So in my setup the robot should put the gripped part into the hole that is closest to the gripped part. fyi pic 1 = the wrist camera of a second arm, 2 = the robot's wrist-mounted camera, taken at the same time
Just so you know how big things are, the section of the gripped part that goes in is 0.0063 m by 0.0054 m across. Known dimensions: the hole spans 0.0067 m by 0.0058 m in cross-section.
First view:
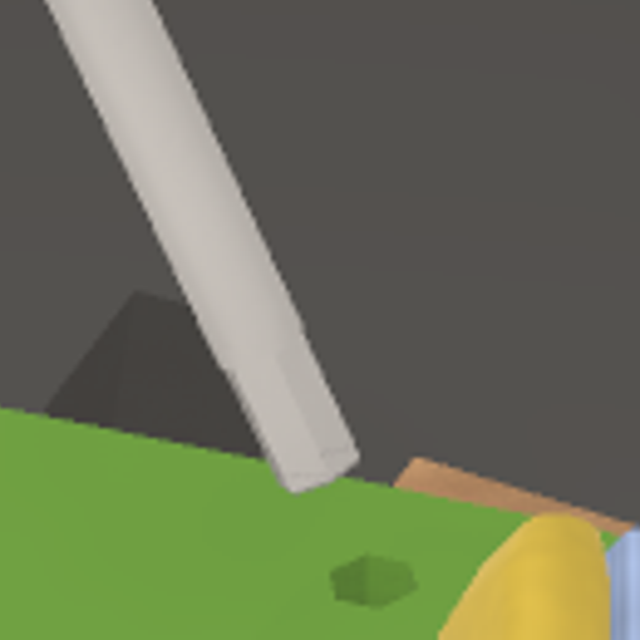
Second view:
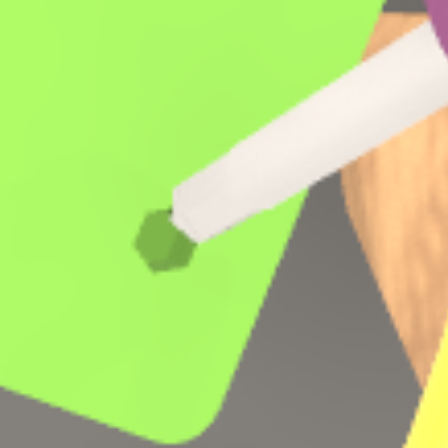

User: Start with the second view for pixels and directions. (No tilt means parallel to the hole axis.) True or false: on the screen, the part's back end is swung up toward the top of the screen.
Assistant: True
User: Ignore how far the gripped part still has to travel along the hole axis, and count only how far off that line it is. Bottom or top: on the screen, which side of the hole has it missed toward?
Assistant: top
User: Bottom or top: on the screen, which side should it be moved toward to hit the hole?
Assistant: bottom
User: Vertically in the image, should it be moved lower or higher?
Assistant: Lower
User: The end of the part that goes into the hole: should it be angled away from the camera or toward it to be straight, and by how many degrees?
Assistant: Away from the camera, 8°
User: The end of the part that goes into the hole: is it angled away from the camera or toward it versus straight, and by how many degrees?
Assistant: Toward the camera, 8°
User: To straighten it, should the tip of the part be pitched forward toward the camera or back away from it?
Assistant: The tip should be pitched back away from the camera.
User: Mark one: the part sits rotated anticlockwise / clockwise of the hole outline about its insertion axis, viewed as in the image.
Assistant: anticlockwise
